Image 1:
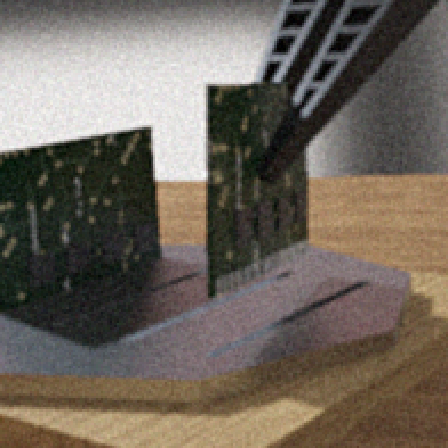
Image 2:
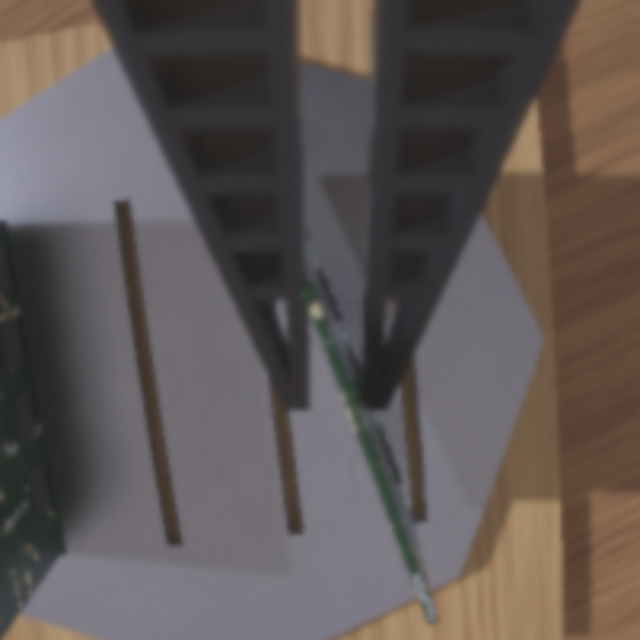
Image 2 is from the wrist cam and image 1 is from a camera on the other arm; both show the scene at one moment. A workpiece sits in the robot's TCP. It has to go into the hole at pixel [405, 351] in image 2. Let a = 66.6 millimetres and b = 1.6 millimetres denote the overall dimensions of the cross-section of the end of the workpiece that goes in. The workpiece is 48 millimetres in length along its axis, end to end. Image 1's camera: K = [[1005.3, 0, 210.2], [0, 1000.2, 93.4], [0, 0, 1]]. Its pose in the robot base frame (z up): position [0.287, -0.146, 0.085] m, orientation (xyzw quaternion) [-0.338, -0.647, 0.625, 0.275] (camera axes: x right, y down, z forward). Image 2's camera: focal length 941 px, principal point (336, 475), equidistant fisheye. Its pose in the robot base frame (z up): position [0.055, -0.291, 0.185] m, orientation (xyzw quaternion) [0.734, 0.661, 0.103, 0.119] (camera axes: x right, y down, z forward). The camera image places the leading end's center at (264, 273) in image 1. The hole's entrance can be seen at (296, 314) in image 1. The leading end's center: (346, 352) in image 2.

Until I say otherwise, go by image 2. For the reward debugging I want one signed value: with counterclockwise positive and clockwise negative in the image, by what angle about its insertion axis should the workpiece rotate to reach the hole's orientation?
-15°
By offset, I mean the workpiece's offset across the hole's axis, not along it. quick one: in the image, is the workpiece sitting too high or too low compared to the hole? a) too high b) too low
a
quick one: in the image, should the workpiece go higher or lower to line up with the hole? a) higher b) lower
b
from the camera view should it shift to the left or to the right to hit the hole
to the right
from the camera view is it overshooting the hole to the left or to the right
to the left
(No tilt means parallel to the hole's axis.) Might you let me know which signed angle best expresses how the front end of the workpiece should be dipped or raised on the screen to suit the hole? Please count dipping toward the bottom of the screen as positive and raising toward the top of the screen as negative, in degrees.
-5°
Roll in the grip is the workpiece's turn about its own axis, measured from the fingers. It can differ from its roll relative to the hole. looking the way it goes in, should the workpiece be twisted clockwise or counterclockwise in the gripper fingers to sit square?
clockwise
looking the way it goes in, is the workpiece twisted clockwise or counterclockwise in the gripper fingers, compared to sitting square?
counterclockwise
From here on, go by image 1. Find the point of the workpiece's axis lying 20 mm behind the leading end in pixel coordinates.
(263, 193)
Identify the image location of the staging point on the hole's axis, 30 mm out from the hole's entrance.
(289, 193)
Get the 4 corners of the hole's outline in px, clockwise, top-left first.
(203, 355), (361, 280), (372, 282), (215, 357)
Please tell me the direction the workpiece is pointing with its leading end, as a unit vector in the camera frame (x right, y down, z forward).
[0.01, 1.00, 0.01]
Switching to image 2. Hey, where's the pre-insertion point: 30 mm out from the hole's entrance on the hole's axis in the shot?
(418, 387)
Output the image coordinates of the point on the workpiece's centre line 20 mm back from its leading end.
(346, 366)
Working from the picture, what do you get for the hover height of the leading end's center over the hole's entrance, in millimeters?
8.7 mm
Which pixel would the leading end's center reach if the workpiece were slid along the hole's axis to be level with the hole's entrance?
(346, 344)
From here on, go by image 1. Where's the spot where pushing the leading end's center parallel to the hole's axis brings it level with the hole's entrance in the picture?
(266, 306)
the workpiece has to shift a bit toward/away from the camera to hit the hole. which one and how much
toward, 8.3 mm
